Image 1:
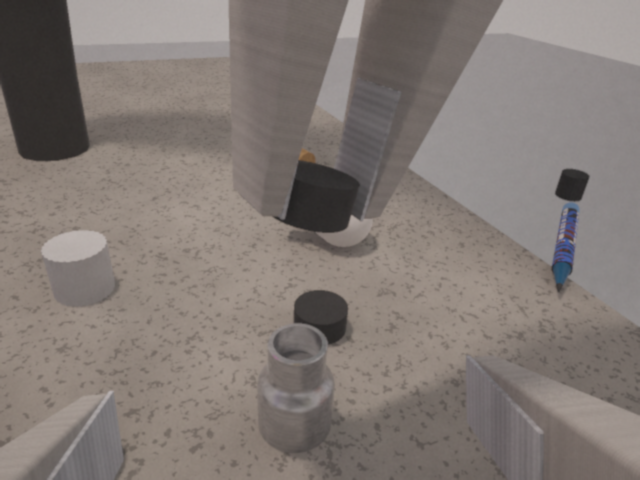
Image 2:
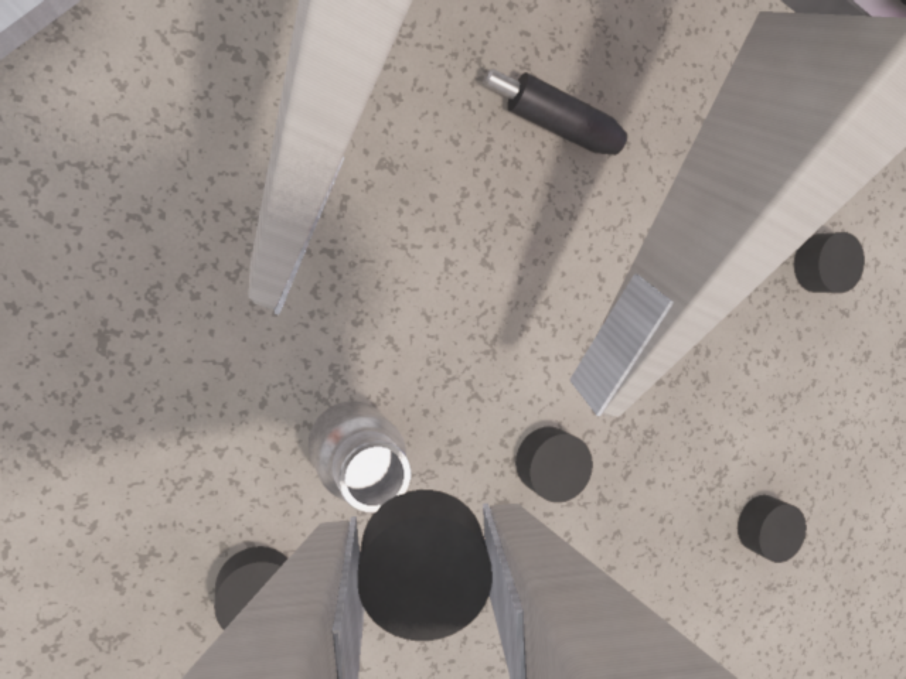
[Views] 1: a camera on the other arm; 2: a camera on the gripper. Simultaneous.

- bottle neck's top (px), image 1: (297, 342)
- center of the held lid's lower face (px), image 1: (306, 215)
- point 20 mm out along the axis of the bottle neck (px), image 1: (299, 291)
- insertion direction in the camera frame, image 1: [-0.05, 0.85, 0.52]
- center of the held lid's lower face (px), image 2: (422, 546)
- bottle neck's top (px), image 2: (375, 477)
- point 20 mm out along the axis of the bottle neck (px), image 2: (394, 503)
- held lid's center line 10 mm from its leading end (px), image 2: (425, 574)
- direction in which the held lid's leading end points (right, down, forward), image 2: [-0.09, -0.17, 0.98]
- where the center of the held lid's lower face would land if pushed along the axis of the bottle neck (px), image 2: (372, 475)
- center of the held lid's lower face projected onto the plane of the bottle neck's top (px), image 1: (300, 342)
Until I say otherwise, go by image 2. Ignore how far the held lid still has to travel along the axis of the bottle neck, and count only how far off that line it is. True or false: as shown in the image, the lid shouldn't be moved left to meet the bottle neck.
True
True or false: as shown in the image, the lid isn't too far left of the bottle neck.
False
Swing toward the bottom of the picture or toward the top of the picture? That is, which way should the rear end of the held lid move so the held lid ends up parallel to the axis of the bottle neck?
up
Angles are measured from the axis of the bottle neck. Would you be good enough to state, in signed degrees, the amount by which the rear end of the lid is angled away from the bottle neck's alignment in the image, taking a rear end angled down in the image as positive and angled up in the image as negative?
+4°
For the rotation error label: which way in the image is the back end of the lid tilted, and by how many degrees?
Left, 14°
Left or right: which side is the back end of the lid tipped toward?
Left
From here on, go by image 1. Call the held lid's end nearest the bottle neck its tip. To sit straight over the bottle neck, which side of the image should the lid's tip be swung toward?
Right
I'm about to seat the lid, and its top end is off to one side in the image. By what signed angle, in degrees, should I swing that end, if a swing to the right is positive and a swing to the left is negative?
-11°
